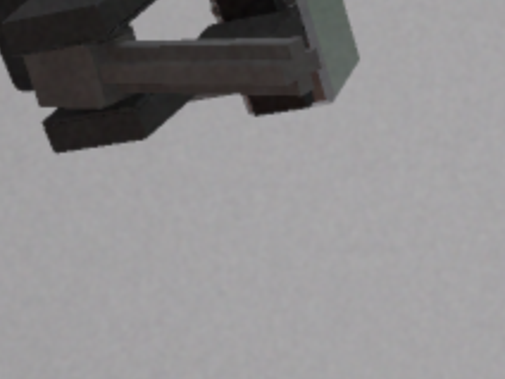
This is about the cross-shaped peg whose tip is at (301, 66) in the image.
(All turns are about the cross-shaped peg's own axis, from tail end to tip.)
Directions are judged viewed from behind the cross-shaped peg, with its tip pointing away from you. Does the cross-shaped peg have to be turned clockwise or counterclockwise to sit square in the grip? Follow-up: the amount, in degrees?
clockwise, 6 deg
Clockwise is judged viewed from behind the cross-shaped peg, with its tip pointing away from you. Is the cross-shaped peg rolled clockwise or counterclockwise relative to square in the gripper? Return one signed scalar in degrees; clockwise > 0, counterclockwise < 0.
-6
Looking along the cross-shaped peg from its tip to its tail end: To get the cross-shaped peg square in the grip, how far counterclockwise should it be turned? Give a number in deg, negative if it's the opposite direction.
6
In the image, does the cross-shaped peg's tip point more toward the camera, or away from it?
toward
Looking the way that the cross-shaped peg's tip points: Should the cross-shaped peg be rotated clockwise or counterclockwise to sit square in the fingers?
clockwise
